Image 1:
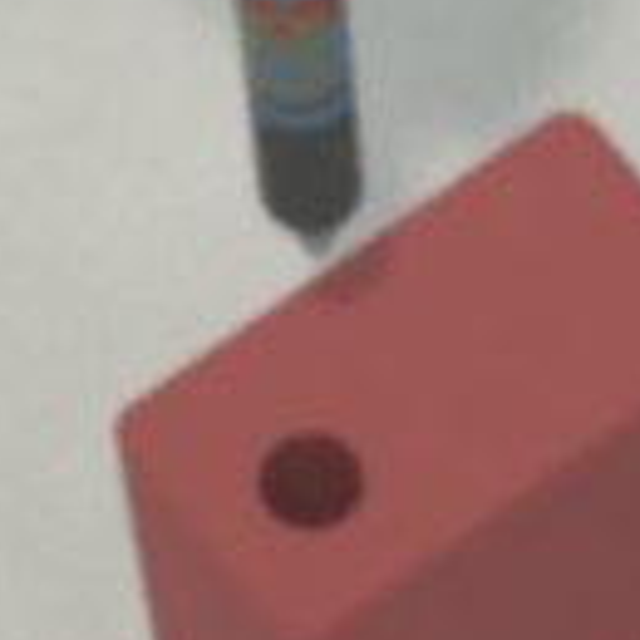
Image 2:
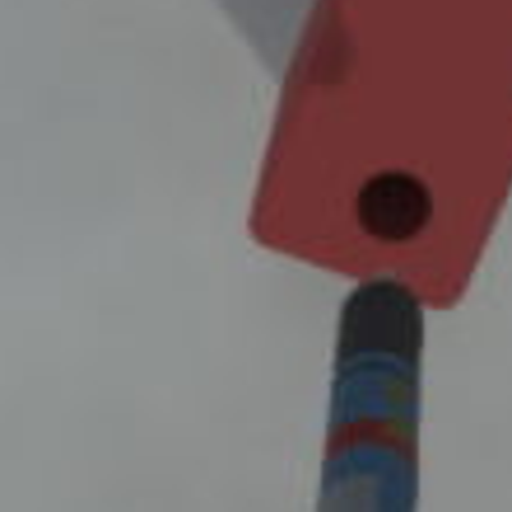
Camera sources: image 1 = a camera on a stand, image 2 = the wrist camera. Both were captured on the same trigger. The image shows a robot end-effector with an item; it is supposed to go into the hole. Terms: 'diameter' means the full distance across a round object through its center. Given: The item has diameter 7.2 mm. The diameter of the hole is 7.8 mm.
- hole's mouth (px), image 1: (311, 481)
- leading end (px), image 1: (318, 259)
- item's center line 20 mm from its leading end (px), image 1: (303, 113)
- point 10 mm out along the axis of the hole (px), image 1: (303, 418)
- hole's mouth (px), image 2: (394, 206)
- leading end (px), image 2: (384, 273)
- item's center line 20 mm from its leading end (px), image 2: (377, 368)
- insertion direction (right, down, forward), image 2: [-0.01, -0.58, 0.81]
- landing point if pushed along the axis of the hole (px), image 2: (393, 170)
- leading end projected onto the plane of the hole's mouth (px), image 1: (338, 438)
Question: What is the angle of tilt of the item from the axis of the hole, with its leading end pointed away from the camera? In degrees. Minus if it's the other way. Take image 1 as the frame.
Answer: 0
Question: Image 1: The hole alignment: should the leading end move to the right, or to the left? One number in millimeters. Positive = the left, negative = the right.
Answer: 2.3
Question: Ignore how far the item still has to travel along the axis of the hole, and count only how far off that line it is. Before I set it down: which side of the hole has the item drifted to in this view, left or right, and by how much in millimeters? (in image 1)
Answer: Right, 2.3 millimeters
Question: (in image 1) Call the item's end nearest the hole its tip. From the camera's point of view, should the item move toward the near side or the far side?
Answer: Toward the near side.
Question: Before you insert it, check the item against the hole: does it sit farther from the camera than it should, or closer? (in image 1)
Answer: Farther
